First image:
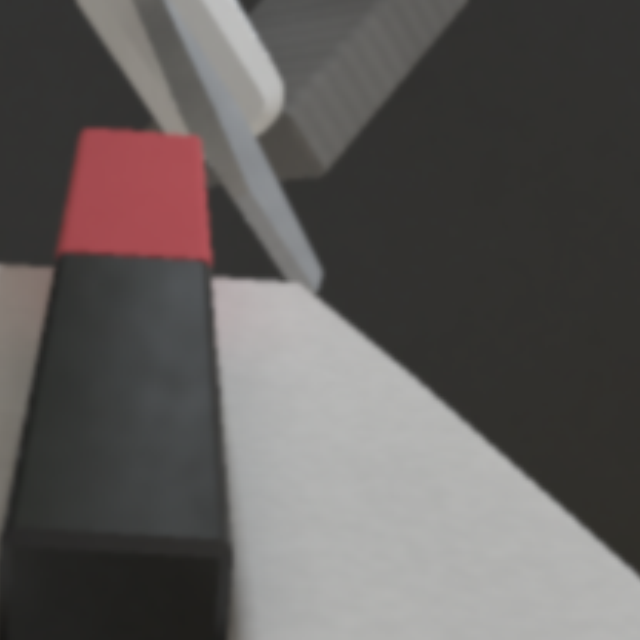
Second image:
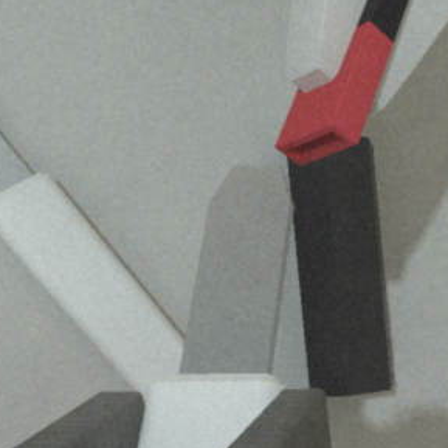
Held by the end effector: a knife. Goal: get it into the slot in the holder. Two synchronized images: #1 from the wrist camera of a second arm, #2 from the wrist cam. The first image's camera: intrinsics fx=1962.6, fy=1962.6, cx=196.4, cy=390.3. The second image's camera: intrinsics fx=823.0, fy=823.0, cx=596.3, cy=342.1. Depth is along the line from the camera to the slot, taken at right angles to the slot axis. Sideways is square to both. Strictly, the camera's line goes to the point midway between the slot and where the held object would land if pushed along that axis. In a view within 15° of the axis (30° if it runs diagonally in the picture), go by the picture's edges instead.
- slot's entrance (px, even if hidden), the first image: [131, 292]
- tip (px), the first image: [276, 246]
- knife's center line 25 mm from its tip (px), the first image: [216, 116]
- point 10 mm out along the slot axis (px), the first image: [134, 247]
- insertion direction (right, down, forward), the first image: [0.01, 0.33, -0.94]
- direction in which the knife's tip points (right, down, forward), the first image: [0.15, 0.46, -0.88]
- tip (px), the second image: [258, 166]
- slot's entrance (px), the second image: [315, 146]
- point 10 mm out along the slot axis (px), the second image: [299, 187]
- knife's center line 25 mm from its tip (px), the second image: [239, 287]
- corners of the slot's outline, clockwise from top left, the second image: [285, 151], [332, 131], [345, 141], [298, 160]
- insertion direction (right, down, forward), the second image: [0.17, -0.90, 0.40]
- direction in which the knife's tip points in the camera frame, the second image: [-0.02, -0.93, 0.37]
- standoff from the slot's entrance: 12 mm
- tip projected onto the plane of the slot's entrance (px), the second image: [278, 118]
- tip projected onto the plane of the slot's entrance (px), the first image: [286, 298]
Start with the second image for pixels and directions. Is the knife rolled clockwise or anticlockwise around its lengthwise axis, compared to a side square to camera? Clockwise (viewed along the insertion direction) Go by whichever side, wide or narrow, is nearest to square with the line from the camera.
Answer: anticlockwise
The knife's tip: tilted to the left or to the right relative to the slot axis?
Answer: left
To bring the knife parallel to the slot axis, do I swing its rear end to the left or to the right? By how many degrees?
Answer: left, 11°
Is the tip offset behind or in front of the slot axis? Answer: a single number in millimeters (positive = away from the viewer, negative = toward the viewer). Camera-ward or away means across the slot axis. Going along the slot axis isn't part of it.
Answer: -4
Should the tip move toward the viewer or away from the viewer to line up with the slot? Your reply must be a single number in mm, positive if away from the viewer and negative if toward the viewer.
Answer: 4
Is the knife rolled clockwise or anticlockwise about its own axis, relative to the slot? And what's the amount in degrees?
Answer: clockwise, 36°
